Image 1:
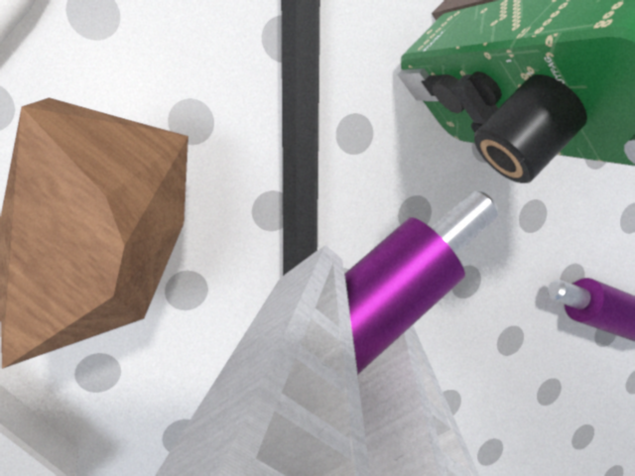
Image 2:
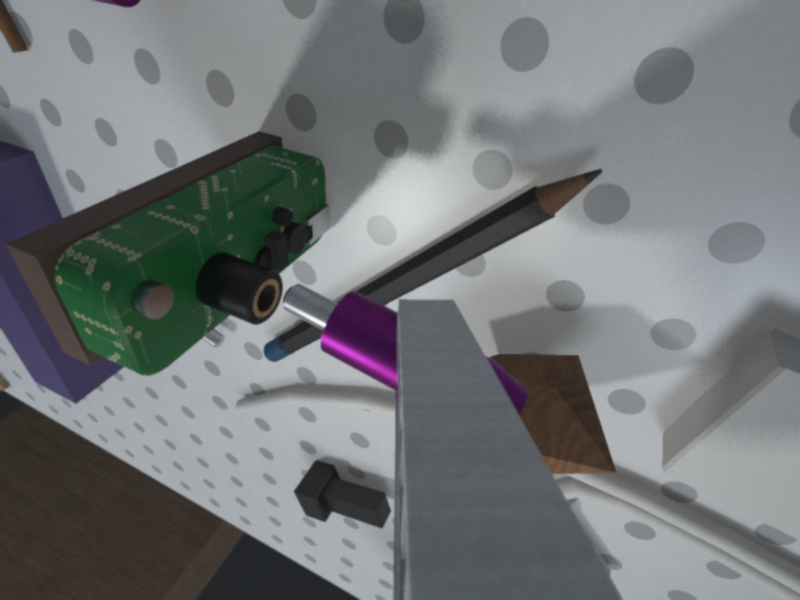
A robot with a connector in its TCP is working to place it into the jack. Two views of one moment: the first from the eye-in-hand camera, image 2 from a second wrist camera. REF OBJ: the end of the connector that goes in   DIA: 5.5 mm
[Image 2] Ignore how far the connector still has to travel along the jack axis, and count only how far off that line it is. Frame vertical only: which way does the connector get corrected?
Toward the bottom
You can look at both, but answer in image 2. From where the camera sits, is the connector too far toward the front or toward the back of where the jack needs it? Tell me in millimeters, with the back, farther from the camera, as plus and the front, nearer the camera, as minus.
-2.6 mm
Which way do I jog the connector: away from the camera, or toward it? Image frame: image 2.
away
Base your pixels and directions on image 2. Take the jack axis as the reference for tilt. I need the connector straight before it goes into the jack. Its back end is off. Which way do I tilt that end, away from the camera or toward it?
Toward the camera.
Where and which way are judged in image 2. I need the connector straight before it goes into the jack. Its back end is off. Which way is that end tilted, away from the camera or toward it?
Away from the camera.
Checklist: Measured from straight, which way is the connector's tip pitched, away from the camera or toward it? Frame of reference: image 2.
The tip is pitched 3° toward the camera.
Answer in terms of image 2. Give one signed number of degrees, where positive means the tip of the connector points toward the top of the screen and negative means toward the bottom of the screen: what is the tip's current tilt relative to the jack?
6
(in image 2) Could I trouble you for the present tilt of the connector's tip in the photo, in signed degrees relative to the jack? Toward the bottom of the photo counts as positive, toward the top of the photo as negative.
-6°
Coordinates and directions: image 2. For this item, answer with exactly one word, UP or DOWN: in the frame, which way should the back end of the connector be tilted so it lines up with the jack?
UP
